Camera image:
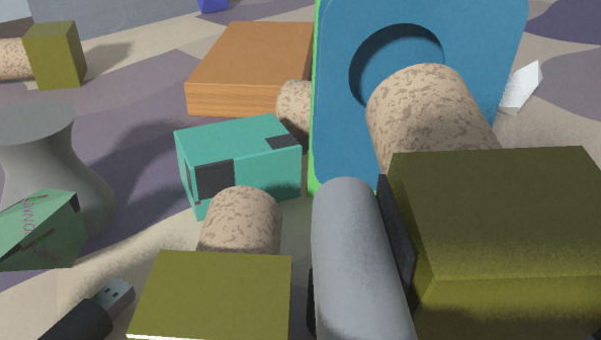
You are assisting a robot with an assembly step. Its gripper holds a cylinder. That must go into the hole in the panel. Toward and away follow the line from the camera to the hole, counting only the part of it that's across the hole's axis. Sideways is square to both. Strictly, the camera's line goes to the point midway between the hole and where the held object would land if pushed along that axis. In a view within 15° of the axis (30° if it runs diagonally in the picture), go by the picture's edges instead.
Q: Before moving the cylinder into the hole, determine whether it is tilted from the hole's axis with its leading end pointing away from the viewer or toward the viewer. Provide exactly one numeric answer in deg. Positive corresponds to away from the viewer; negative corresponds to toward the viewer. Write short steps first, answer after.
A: Leading end at [412, 102]
50 mm back along its center line: [475, 252]
If it were straight, that would be at [476, 216]
The difference has a component of 37.5 px away from the viewer
At about 3.73 px/mm, that's 37.5 / 3.73 = 10.1 mm
Its tail end leans asin(10.1 / 50) = 12° that way, so its leading end points toward the viewer
=> -12

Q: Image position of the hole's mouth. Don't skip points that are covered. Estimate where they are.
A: [395, 72]

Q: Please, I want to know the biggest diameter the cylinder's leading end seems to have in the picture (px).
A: 88 px

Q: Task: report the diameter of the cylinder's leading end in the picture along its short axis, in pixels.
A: 61 px

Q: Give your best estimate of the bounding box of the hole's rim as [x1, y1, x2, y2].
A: [348, 23, 444, 114]

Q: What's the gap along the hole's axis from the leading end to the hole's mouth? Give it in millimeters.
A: 22.4 mm

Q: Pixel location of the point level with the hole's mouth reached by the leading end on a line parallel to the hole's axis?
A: [395, 72]
